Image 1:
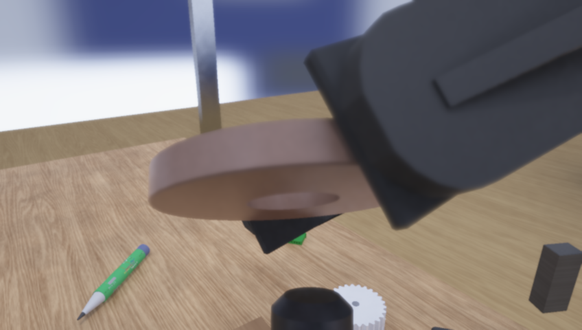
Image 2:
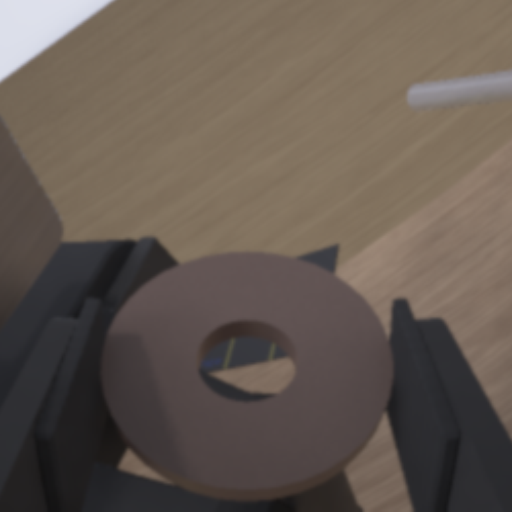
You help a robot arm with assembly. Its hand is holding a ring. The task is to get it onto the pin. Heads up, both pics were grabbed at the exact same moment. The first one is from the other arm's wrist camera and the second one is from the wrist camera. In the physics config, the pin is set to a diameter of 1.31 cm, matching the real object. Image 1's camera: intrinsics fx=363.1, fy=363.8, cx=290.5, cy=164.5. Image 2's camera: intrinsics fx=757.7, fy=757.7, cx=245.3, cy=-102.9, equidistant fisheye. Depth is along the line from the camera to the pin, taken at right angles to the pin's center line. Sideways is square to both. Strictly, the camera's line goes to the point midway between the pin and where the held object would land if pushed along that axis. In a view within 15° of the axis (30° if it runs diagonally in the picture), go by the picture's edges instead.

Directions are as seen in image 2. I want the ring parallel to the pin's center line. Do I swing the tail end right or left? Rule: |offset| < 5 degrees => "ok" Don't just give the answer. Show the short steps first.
Leading end at (247,375)
10 mm back along its center line: (247,341)
If it were straight, that would be at (230,342)
The difference has a component of 15.2 px right
At about 7.36 px/mm, that's 15.2 / 7.36 = 2.1 mm
Its tail end leans asin(2.1 / 10) = 12° that way, so its leading end points left
Final answer: left
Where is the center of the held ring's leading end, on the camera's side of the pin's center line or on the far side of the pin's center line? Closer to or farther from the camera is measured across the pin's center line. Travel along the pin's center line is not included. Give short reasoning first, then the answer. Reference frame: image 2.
Image 2: leading end at (247,375), pin at (287,439)
Image 1: leading end at (293,201), pin at (311,294)
Let g be the gap along the axis, d the offset away from image 2's camera, and s the offset to the right in image 2
s ≈ -1.2 mm
In image 2 it looks 11.3 mm out along the axis: 0.44 g + 0.9 d + 0.01 s = 11.3
In image 1 it looks 13.1 mm out along the axis: 0.96 g - 0.2 d + 0.19 s = 13.1
Solving: g = 15.0 mm, d = 5.2 mm
Final answer: far side
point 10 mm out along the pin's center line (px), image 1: (312,231)
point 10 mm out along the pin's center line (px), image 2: (275,414)
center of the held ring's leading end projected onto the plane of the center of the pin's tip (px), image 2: (267,417)
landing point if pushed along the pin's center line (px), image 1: (292,303)
